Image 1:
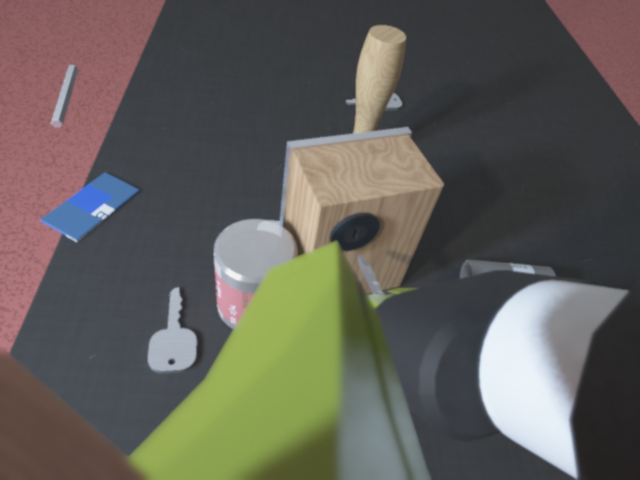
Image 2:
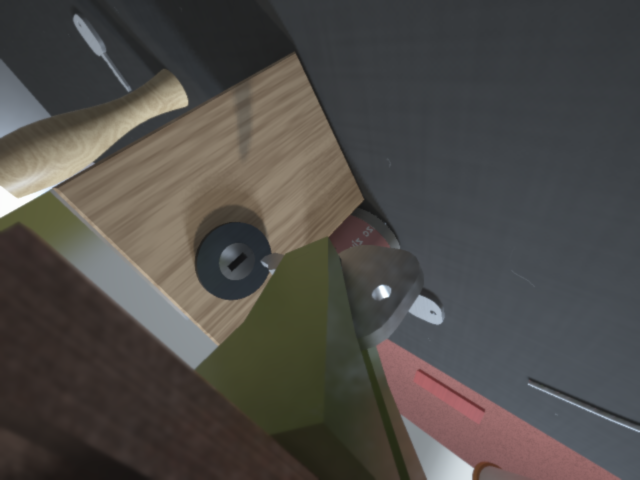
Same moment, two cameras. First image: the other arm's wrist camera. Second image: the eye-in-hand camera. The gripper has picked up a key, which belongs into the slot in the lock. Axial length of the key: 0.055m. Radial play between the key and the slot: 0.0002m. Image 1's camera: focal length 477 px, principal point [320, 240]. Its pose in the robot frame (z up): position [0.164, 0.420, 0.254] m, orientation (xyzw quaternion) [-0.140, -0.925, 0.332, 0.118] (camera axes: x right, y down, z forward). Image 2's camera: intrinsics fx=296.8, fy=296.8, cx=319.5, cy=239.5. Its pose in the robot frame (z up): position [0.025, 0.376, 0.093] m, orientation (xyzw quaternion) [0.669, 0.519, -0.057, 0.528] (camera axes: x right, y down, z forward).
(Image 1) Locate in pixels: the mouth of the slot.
[355, 234]
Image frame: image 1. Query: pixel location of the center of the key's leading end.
[360, 256]
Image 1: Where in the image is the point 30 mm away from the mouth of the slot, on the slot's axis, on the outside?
[378, 279]
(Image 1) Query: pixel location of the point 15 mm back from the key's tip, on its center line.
[371, 279]
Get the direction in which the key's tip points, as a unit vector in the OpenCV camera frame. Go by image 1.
[-0.34, -0.74, 0.58]
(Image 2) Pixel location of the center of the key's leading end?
[264, 261]
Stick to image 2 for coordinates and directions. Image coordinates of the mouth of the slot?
[237, 261]
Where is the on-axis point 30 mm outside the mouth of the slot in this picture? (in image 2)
[283, 278]
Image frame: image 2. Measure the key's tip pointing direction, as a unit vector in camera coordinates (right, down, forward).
[-0.64, -0.10, 0.77]
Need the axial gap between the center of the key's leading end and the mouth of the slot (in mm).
12
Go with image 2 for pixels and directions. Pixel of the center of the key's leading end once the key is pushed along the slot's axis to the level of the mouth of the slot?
[248, 256]
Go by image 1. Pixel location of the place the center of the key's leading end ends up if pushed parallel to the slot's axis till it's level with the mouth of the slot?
[351, 240]
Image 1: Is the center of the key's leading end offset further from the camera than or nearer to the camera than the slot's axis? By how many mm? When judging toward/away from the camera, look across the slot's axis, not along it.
3 mm further
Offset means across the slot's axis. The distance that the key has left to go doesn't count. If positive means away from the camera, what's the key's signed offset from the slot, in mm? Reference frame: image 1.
+3 mm
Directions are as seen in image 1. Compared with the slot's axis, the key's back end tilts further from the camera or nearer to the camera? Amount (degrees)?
0°
